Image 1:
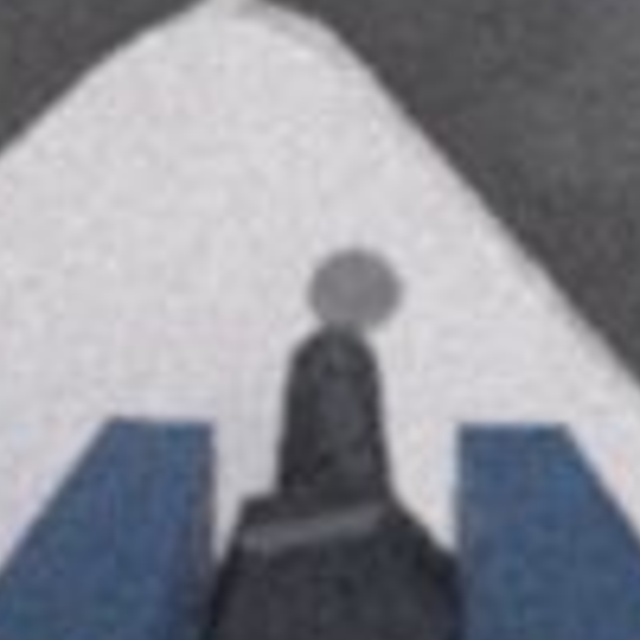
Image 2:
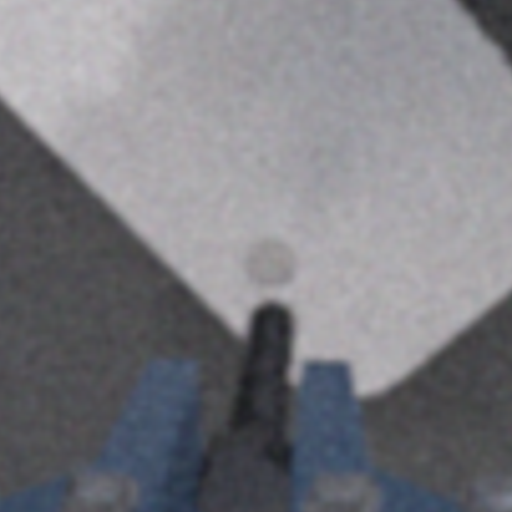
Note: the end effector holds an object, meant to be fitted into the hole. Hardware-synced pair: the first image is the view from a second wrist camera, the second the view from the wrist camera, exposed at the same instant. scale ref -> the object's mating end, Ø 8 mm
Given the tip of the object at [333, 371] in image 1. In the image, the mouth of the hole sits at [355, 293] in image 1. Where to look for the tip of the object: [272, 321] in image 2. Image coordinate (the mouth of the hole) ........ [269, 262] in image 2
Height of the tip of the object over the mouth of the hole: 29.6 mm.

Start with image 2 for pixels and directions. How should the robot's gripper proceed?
Move the object 2.0 mm left. Then slide it straight in.
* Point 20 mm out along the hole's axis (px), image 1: [357, 343]
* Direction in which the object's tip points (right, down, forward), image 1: [0.00, -0.23, 0.97]
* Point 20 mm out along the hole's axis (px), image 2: [263, 300]
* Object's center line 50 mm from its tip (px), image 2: [250, 475]
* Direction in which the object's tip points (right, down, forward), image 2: [0.00, -0.44, 0.90]
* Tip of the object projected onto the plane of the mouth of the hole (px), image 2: [281, 262]
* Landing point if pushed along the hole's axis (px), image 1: [334, 293]

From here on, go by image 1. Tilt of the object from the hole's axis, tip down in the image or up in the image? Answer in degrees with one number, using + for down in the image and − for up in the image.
1
